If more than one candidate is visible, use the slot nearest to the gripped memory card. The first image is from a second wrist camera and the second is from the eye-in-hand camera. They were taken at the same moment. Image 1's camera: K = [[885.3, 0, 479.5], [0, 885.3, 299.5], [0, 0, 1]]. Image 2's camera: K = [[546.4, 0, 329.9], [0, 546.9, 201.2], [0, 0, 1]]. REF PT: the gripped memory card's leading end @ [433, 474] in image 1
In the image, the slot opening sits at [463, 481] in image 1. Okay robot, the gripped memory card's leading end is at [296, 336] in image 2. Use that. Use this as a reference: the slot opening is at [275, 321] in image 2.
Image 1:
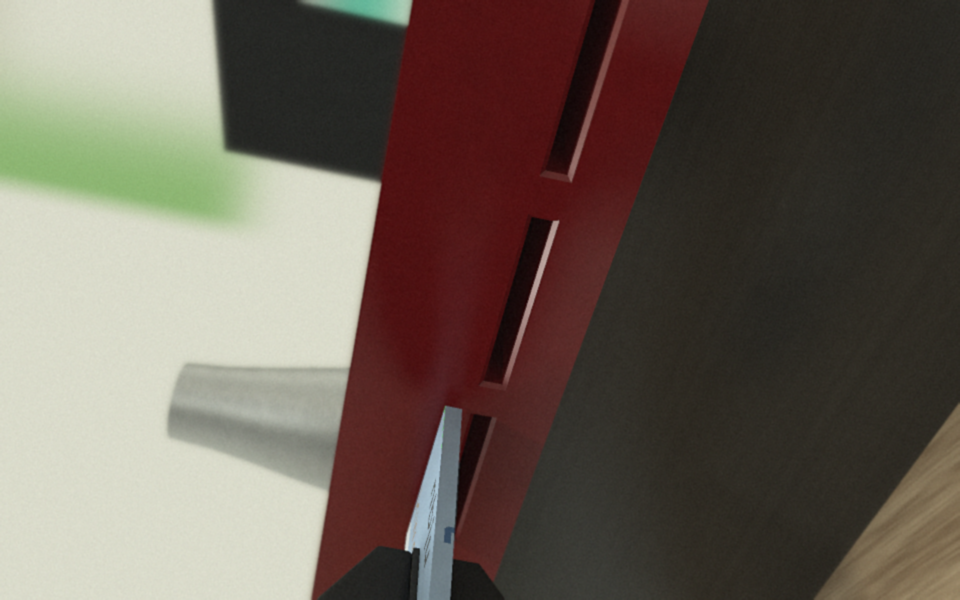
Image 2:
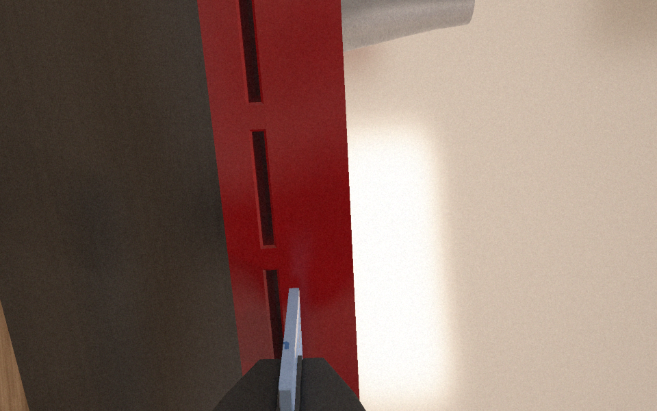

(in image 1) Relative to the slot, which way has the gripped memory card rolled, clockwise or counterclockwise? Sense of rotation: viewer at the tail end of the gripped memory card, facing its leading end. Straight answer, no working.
clockwise

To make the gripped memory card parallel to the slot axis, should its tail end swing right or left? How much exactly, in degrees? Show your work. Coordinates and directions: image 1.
Leading end at [433, 474]
10 mm back along its center line: [427, 533]
If it were straight, that would be at [426, 535]
The difference has a component of 0.6 px right
At about 8.21 px/mm, that's 0.6 / 8.21 = 0.1 mm
Its tail end leans asin(0.1 / 10) = 1° that way, so its leading end points left
Answer: left, 1 degree

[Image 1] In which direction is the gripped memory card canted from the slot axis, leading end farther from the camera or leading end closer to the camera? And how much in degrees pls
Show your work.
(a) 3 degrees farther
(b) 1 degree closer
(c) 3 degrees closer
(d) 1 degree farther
Leading end at [433, 474]
10 mm back along its center line: [427, 533]
If it were straight, that would be at [426, 535]
The difference has a component of 2.7 px closer to the camera
At about 5.28 px/mm, that's 2.7 / 5.28 = 0.5 mm
Its tail end leans asin(0.5 / 10) = 3° that way, so its leading end points farther from the camera
Answer: a

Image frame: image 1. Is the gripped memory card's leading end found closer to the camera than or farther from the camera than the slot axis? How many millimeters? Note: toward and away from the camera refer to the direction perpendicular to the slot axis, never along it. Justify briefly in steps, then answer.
Image 1: leading end at [433, 474], slot at [463, 481]
Image 2: leading end at [296, 336], slot at [275, 321]
Let g be the gap along the axis, d the offset away from image 1's camera, and s the offset to the right in image 1
s ≈ -4.2 mm
In image 1 it looks -0.6 mm out along the axis: 0.74 g + 0.67 d + 0.02 s = -0.6
In image 2 it looks 2.5 mm out along the axis: 0.5 g - 0.81 d + 0.3 s = 2.5
Solving: g = 2.2 mm, d = -3.3 mm
Answer: closer, 3.3 mm

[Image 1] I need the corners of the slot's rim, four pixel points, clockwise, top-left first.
[473, 416], [492, 419], [454, 538], [438, 536]

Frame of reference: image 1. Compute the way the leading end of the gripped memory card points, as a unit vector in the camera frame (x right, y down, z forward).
[0.02, -0.55, 0.83]

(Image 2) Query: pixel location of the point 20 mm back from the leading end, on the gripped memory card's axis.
[292, 399]

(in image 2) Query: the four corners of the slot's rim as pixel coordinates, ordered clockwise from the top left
[265, 271], [276, 270], [285, 368], [275, 369]

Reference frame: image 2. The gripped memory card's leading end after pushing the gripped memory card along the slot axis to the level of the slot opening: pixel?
[297, 331]

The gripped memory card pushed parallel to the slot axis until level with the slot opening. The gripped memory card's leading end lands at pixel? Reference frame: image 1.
[434, 462]

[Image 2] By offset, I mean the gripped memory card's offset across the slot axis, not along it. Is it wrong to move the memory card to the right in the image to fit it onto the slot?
Yes

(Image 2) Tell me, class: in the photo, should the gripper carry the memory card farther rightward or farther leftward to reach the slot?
It should carry it farther leftward.
